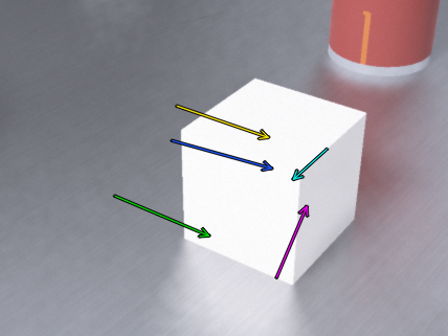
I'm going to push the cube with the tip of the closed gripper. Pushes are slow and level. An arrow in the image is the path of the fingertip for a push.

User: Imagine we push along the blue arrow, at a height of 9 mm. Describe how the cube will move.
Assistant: It slides, and turns clockwise by about 25° (seen from above).
